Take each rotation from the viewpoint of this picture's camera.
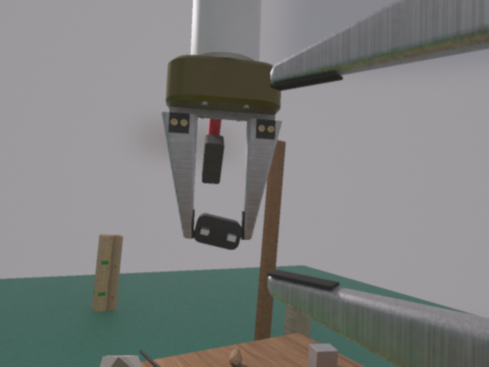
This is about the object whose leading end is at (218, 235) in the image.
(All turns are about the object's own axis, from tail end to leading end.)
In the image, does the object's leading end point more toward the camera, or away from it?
Toward
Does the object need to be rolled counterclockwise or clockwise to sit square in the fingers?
Counterclockwise
